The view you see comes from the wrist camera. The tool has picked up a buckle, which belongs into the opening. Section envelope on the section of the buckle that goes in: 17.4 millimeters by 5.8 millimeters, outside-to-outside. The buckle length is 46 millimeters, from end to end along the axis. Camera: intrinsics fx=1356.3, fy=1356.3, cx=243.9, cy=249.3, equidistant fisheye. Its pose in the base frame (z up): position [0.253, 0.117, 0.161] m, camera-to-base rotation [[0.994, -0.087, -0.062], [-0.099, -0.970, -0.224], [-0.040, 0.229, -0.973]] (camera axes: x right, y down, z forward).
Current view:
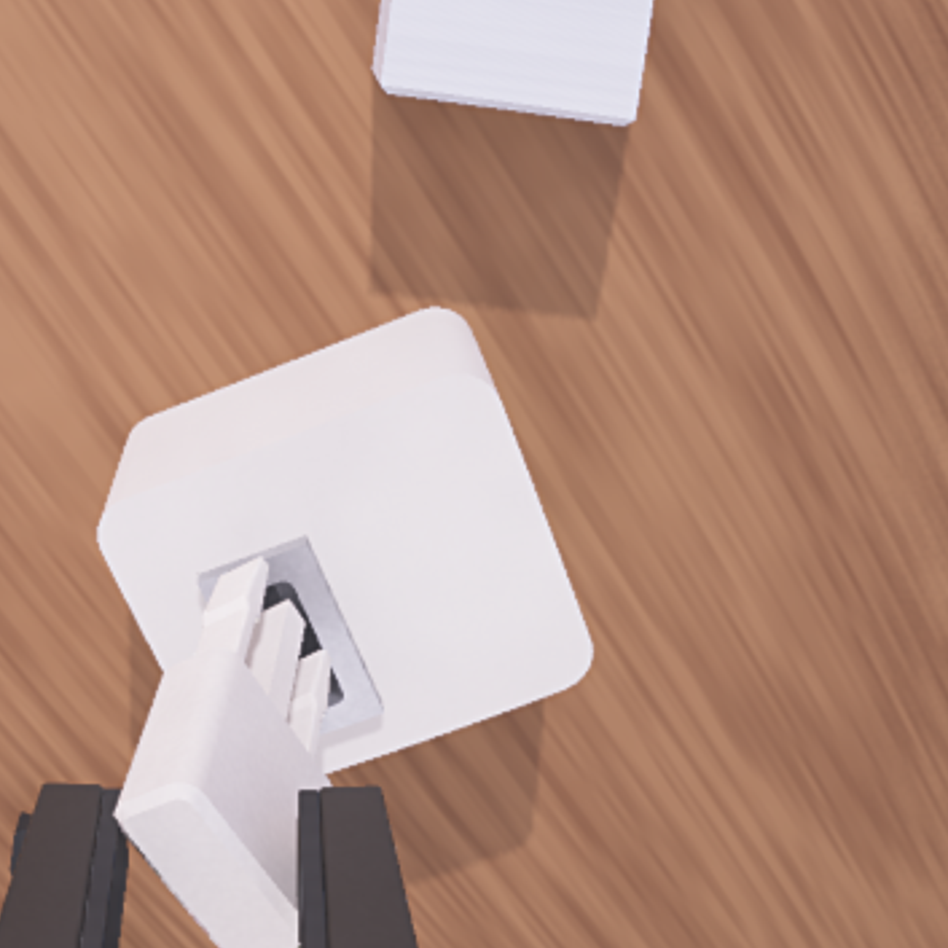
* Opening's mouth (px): [292, 650]
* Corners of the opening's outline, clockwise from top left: [235, 597], [290, 578], [347, 700], [294, 718]
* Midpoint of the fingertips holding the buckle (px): [211, 825]
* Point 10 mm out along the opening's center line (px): [291, 694]
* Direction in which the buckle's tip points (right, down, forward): [0.14, -0.26, 0.96]
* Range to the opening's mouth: 16.5 cm
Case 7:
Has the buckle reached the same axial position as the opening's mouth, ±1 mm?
No
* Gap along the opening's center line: 4.5 mm
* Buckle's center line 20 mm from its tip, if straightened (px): [272, 712]
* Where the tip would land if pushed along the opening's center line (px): [276, 600]
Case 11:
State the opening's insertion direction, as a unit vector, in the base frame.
[0.00, 0.00, -1.00]
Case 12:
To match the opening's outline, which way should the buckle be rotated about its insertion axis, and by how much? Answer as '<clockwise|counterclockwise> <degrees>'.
clockwise 9
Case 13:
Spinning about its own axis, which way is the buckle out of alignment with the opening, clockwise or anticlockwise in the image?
It's out anticlockwise.
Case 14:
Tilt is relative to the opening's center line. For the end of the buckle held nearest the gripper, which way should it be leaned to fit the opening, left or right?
right
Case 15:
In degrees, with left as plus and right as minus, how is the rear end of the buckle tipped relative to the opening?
+5°
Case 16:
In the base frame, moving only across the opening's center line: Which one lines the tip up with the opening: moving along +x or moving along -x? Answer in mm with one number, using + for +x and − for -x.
+1.3
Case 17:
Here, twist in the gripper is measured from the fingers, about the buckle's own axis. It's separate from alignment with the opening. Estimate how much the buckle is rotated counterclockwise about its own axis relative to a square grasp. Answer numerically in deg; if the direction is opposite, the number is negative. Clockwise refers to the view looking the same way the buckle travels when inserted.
+32
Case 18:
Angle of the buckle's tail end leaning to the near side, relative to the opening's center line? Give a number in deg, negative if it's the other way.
-2
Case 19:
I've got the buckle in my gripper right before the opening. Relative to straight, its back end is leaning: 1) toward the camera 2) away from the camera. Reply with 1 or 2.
2
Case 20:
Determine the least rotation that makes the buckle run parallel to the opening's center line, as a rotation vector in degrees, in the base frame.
[-2, 6, 0]
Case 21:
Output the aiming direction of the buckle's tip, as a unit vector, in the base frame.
[0.10, 0.03, -0.99]
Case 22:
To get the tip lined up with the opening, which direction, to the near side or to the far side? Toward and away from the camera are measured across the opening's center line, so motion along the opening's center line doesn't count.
Far side
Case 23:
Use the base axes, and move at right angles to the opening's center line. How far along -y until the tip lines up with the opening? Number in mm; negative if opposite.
+7.0
